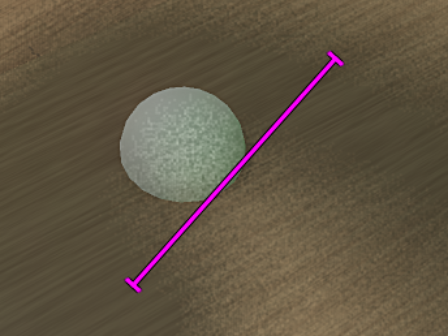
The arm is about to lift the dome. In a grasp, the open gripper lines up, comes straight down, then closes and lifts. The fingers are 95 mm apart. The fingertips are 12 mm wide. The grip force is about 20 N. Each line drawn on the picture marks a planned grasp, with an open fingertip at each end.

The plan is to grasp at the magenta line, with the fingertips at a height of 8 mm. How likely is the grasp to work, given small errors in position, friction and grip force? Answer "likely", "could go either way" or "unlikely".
unlikely
